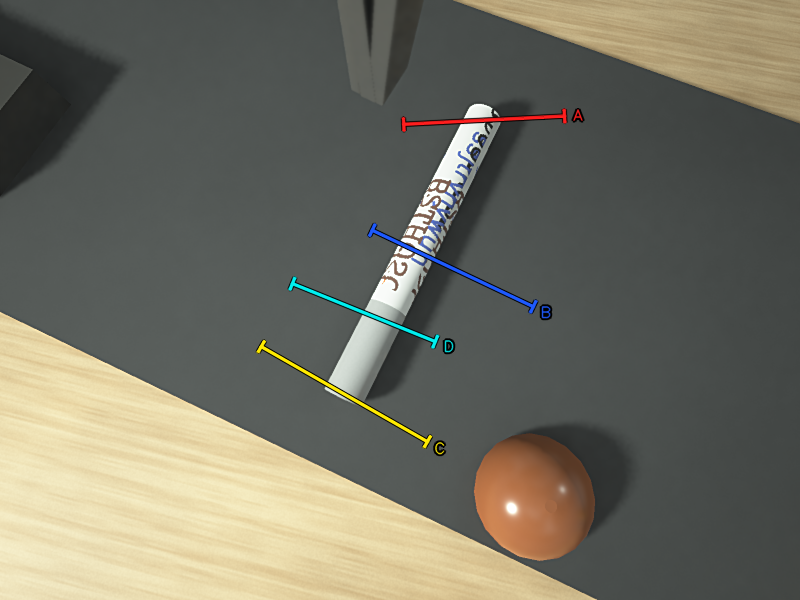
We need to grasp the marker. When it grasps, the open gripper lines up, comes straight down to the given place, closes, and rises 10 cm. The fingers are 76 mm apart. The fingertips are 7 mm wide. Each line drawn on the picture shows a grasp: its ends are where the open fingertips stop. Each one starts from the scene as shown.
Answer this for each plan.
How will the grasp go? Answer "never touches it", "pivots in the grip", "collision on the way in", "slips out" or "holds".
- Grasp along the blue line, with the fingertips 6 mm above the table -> holds
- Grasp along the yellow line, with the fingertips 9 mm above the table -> holds
